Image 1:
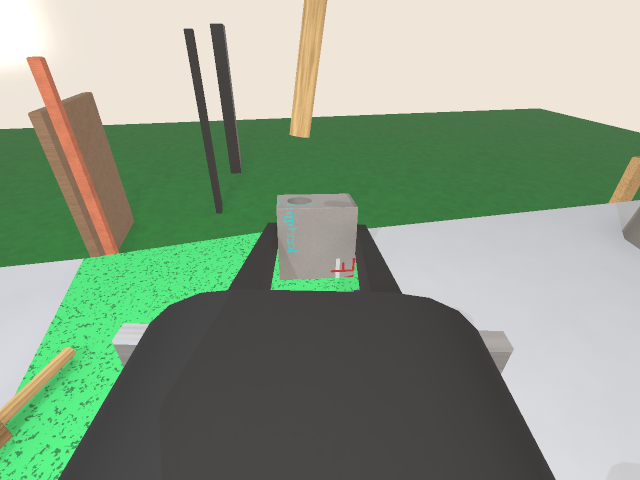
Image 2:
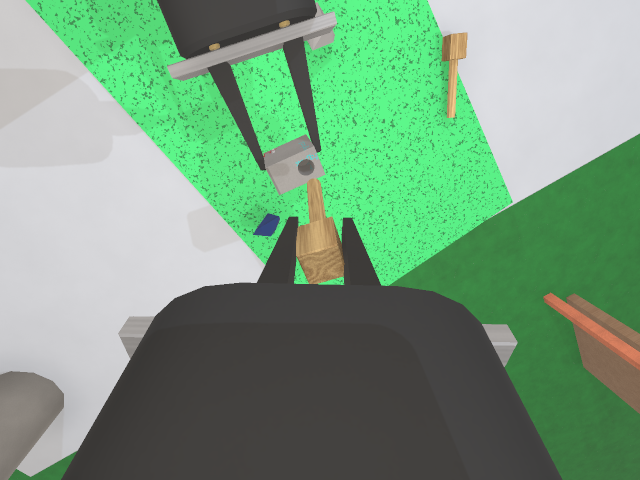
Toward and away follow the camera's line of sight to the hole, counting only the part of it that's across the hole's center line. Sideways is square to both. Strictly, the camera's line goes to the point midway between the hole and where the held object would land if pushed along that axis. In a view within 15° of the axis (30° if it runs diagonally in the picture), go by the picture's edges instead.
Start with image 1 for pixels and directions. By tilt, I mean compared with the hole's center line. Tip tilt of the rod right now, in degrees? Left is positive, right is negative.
+8.0°

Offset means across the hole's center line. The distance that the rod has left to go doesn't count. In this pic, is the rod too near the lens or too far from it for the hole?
Too far
